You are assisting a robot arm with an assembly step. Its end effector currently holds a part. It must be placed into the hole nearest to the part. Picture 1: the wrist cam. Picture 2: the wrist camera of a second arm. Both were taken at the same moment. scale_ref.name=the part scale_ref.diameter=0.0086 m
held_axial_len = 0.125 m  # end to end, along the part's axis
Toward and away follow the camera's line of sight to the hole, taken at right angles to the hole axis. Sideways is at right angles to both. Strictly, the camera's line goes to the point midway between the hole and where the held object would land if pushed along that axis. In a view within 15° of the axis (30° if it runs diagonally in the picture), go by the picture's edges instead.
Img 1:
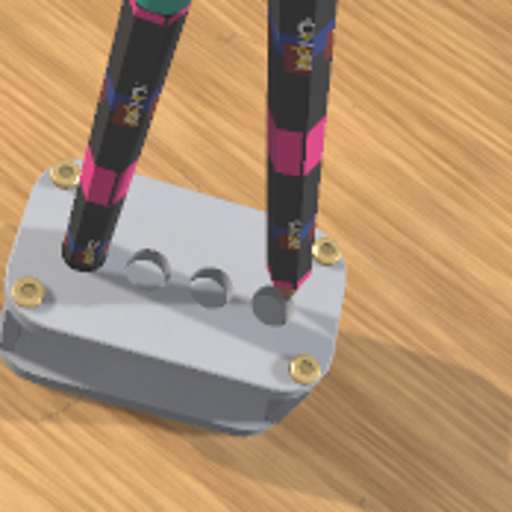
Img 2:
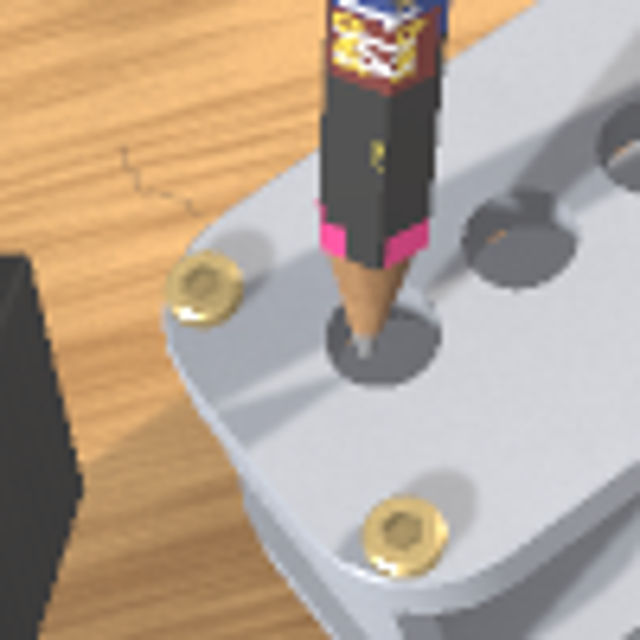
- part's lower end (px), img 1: [287, 300]
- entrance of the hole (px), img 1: [273, 305]
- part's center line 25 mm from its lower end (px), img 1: [289, 246]
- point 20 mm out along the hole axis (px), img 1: [302, 266]
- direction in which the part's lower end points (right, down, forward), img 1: [0.01, 0.41, 0.91]
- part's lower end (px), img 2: [365, 354]
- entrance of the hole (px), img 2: [383, 334]
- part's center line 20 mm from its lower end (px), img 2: [376, 171]
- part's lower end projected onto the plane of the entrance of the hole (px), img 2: [368, 363]
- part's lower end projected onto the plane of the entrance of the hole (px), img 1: [285, 302]
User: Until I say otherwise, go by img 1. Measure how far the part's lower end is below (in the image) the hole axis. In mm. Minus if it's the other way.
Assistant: -0.8
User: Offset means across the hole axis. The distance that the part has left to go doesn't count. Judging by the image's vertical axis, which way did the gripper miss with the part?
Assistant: Up
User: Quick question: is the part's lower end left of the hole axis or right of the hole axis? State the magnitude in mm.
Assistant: 2.5 mm right
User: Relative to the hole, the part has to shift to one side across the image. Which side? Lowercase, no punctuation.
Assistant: left
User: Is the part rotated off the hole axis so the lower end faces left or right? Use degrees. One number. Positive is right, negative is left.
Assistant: 15.2
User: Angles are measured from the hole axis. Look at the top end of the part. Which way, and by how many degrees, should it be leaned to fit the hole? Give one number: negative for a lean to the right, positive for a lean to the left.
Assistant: -15.2°
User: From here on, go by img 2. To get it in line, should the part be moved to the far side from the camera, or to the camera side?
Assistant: To the far side from the camera, 2.0 mm.
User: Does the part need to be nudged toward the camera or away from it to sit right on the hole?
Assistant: Away from it
